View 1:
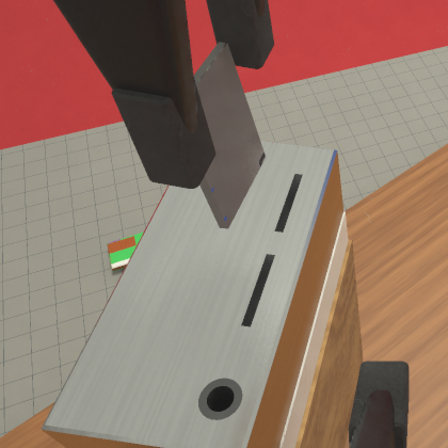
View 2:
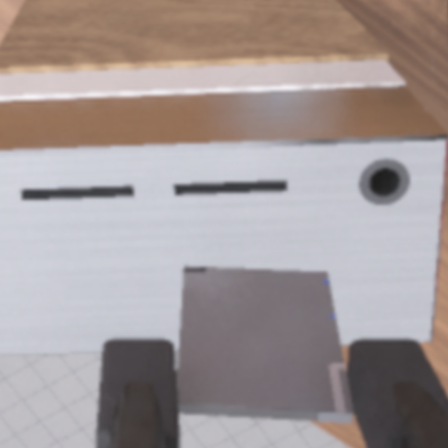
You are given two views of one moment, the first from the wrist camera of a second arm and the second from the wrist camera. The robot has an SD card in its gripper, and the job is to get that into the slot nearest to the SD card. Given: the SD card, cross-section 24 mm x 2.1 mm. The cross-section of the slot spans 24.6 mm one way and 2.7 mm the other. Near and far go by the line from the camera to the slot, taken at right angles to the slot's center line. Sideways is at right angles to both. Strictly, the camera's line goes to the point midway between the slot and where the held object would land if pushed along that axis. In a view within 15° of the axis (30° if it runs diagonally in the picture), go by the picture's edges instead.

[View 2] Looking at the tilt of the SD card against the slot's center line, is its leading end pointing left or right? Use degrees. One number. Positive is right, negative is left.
6
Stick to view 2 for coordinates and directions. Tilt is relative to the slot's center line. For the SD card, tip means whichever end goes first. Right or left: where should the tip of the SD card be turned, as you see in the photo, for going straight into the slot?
left
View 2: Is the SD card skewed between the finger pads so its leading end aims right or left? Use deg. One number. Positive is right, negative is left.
4
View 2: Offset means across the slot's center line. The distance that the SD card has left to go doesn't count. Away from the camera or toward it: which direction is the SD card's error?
Toward the camera.
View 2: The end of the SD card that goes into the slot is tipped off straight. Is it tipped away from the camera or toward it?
toward
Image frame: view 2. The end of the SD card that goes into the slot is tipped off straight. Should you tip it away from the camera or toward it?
away
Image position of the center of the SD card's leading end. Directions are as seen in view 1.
[244, 191]
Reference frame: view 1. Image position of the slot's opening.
[258, 288]
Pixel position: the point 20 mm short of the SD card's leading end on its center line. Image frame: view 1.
[217, 123]
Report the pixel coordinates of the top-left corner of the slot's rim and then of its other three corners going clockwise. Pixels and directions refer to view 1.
[266, 253], [275, 255], [250, 327], [241, 325]
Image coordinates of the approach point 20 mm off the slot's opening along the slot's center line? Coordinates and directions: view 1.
[245, 250]
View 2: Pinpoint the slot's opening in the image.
[230, 187]
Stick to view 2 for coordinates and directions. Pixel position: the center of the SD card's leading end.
[254, 273]
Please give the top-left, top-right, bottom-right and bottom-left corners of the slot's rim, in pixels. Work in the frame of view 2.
[173, 183], [287, 179], [287, 191], [174, 195]
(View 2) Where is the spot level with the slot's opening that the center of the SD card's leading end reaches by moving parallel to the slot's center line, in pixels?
[229, 168]
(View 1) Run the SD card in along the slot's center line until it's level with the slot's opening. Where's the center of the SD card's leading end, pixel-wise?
[274, 290]
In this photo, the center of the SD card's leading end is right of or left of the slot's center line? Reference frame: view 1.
Right
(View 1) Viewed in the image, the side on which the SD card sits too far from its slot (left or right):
Right
